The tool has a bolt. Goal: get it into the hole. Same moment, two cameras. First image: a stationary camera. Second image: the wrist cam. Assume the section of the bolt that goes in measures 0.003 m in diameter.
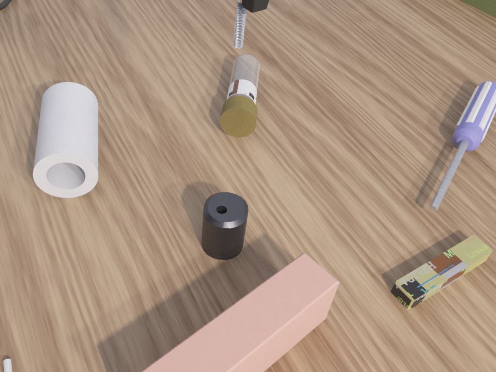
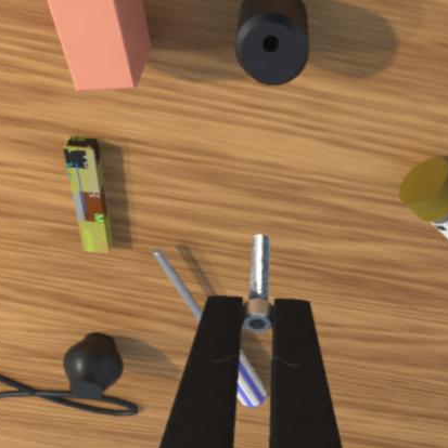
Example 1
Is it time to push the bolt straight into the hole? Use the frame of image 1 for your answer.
Yes. It's lined up and straight, so guide it straight in.
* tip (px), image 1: [237, 46]
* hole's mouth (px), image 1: [221, 209]
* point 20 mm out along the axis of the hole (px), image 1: [225, 173]
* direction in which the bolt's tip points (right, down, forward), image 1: [-0.10, 0.71, 0.70]
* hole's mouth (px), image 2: [270, 44]
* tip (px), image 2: [261, 240]
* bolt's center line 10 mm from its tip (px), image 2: [259, 284]
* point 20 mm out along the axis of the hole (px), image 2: [269, 83]
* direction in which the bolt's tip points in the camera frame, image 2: [0.08, -0.75, 0.65]
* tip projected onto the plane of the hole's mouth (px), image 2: [270, 43]
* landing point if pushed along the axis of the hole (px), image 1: [221, 209]
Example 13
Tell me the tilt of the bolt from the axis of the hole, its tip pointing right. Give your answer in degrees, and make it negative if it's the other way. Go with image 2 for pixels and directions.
0
